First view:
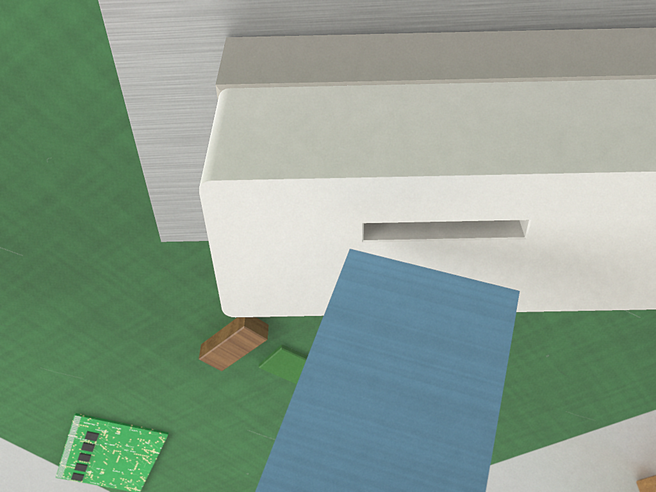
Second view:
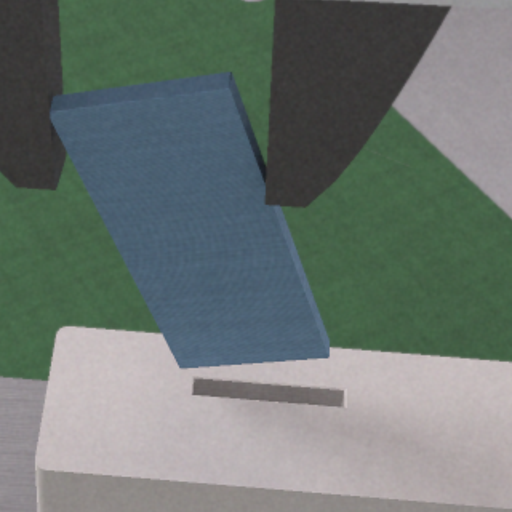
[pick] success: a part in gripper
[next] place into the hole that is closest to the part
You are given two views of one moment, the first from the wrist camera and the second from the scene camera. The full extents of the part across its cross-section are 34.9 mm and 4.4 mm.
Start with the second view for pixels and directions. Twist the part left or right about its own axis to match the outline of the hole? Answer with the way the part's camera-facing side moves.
Right
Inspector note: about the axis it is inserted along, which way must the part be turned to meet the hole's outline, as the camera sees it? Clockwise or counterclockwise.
counterclockwise
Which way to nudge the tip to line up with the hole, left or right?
Right
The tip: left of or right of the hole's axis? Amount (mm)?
Left, 5 mm
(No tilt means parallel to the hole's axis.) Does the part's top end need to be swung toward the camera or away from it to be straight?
The top end needs to be swung away from the camera.
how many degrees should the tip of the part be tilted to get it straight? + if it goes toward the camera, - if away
+8°
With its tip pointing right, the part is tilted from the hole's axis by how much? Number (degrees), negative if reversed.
18
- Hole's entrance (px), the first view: (445, 231)
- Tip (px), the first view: (431, 275)
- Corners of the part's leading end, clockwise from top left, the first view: (349, 247), (520, 290), (515, 302), (349, 261)
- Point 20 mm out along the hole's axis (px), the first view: (459, 299)
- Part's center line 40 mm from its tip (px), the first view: (381, 456)
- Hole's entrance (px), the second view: (269, 391)
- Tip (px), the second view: (254, 355)
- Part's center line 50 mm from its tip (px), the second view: (194, 221)
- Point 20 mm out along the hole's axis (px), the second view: (277, 336)
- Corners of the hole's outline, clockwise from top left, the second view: (194, 377), (344, 389), (344, 406), (193, 394)
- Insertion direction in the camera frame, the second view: [-0.04, 0.70, 0.71]
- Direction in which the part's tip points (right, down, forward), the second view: [0.29, 0.61, 0.74]
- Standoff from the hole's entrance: 13 mm
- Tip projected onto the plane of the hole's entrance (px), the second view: (249, 391)
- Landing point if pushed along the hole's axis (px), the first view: (424, 232)
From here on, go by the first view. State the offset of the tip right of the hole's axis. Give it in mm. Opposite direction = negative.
-4
